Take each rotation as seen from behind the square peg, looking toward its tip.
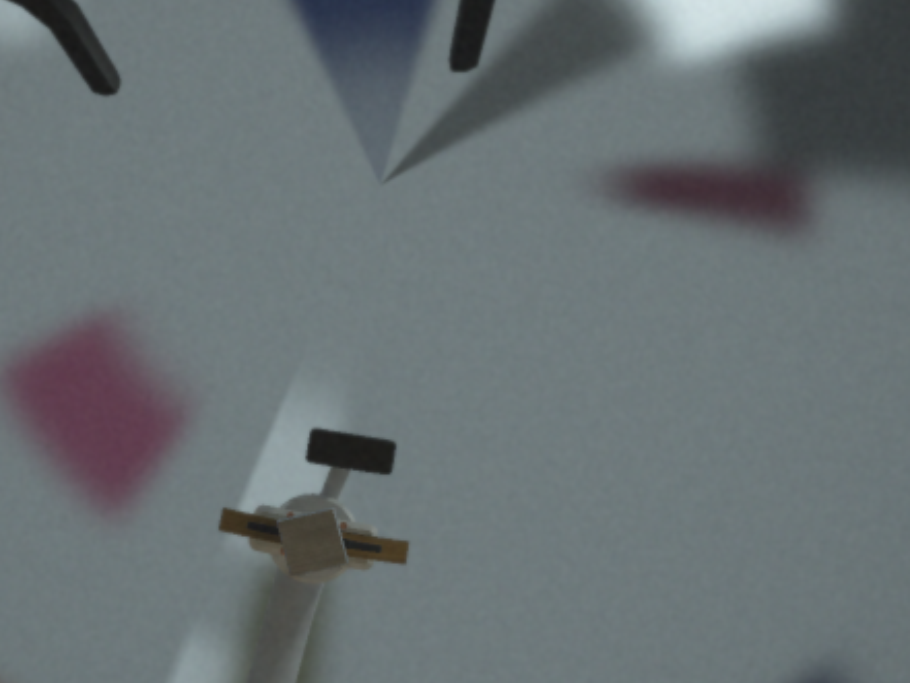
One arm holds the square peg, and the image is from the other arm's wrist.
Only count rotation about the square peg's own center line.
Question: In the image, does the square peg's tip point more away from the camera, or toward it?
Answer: Toward
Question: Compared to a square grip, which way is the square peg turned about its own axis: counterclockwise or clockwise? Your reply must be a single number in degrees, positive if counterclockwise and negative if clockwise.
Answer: -24
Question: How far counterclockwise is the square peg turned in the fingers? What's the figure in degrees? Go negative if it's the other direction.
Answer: -24
